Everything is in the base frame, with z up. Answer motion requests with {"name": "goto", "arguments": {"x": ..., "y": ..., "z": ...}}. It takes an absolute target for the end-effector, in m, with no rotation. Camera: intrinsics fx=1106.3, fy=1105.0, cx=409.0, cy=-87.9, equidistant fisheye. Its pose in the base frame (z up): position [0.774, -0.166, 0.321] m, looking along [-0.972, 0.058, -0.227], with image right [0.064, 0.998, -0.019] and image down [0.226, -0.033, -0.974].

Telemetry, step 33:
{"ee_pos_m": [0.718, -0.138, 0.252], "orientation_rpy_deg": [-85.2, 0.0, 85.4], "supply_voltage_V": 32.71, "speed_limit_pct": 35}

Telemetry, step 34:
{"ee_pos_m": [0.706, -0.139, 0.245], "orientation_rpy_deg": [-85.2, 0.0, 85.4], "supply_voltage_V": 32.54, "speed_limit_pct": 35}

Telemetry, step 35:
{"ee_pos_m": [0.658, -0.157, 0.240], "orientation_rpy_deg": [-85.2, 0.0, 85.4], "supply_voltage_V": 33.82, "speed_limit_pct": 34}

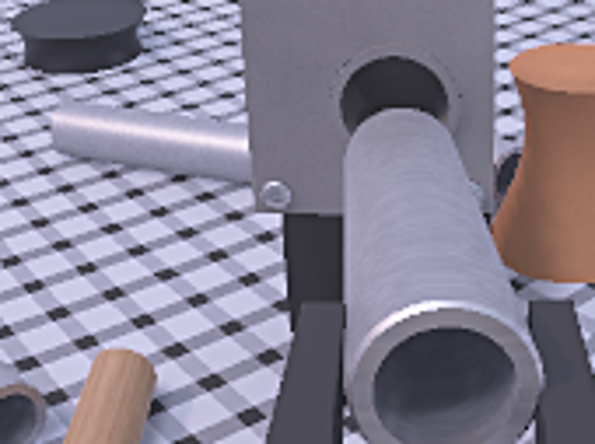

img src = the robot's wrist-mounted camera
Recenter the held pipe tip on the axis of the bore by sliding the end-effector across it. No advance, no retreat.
{"name": "goto", "arguments": {"x": 0.658, "y": -0.159, "z": 0.243}}
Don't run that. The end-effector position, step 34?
[0.706, -0.139, 0.245]
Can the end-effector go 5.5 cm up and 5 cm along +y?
{"name": "goto", "arguments": {"x": 0.658, "y": -0.107, "z": 0.295}}
